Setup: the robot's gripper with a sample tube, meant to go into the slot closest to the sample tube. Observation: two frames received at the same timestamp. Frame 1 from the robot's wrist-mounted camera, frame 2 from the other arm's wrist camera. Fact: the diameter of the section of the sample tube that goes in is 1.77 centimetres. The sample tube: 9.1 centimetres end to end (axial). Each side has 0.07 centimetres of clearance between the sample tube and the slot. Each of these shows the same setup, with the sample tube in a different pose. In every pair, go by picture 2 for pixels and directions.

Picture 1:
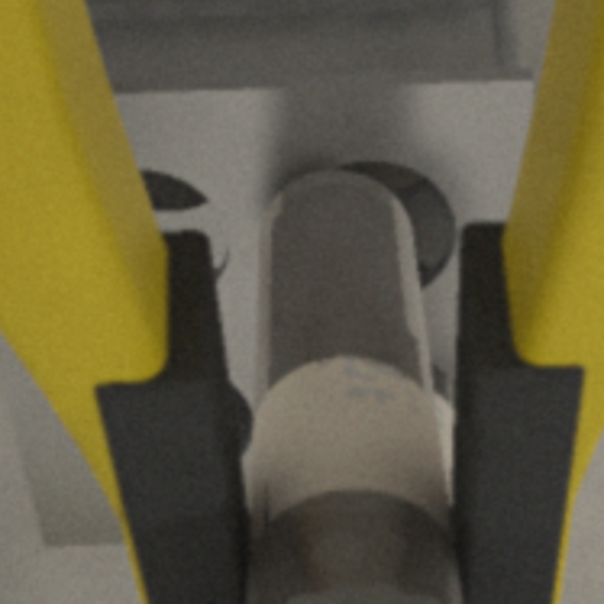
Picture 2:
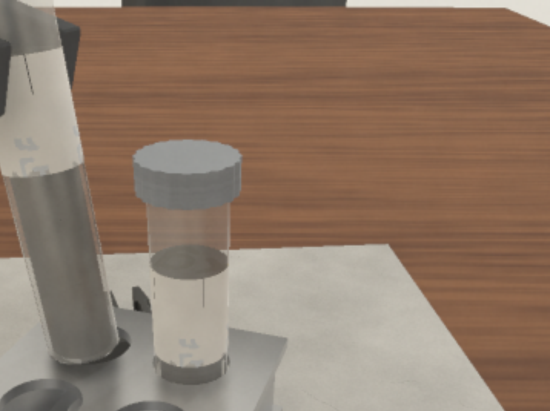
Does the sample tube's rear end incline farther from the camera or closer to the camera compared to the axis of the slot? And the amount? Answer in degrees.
farther, 6 degrees
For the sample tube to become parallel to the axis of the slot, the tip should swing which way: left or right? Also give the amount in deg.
left, 5 degrees
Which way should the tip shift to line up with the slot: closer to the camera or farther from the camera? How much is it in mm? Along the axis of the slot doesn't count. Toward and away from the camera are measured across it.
farther, 4 mm
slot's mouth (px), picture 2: (93, 343)
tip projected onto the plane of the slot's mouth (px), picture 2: (84, 352)
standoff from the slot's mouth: 1 mm

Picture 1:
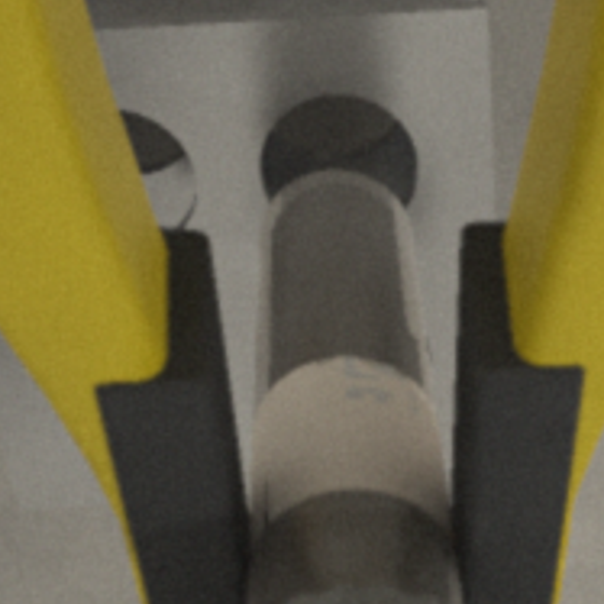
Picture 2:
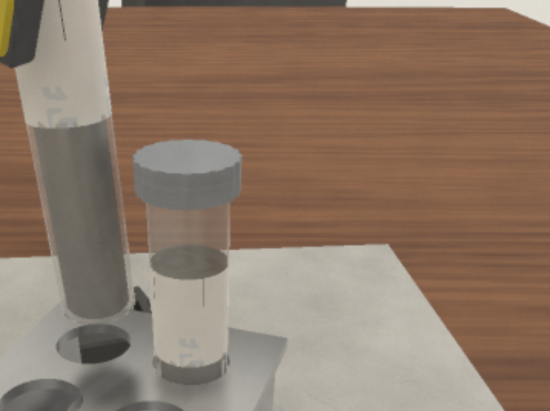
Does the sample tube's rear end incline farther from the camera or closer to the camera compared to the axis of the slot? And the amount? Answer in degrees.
farther, 1 degree
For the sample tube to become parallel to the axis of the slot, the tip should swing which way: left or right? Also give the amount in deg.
left, 3 degrees
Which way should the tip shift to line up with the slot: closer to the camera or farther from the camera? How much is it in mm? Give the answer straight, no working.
farther, 2 mm
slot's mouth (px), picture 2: (93, 343)
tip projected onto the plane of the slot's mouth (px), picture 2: (103, 347)
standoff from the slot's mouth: 11 mm

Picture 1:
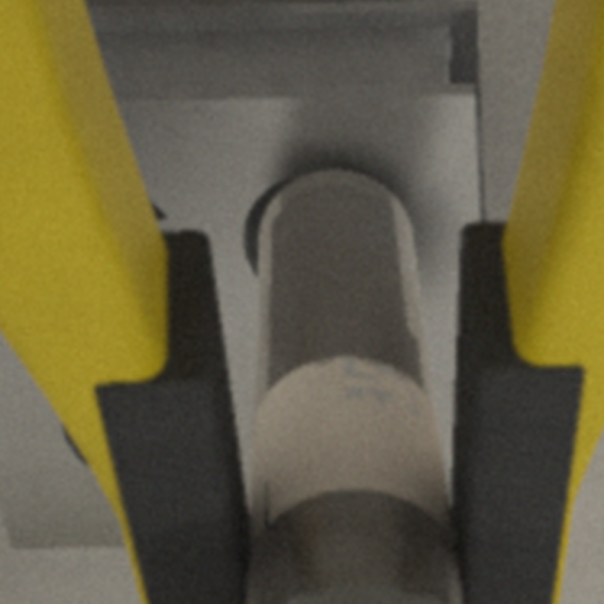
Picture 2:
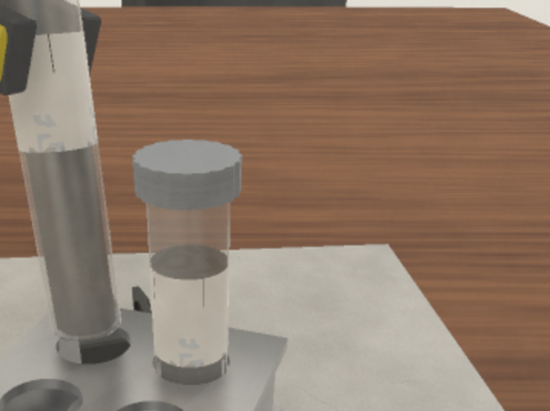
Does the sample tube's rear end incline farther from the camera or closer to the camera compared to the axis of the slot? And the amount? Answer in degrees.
farther, 8 degrees
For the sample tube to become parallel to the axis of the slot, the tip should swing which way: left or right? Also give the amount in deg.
left, 2 degrees
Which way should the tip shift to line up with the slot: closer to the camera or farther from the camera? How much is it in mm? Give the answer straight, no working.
closer, 3 mm
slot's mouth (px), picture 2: (93, 343)
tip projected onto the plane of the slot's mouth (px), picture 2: (88, 337)
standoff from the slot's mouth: 3 mm

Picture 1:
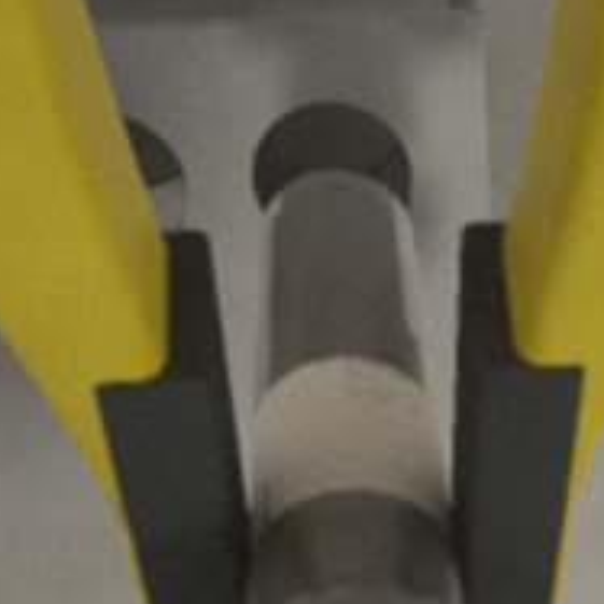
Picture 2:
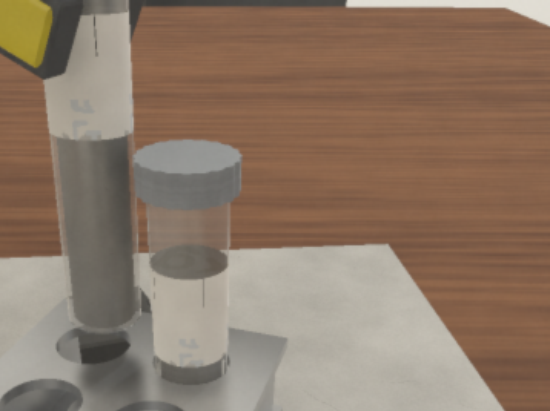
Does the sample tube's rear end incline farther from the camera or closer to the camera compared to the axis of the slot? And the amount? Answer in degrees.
farther, 2 degrees
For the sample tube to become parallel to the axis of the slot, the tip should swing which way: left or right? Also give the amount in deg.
right, 1 degree
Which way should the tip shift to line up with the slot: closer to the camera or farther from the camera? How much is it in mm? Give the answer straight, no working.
farther, 2 mm
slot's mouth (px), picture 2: (93, 343)
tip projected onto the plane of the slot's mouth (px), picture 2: (108, 345)
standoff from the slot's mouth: 8 mm
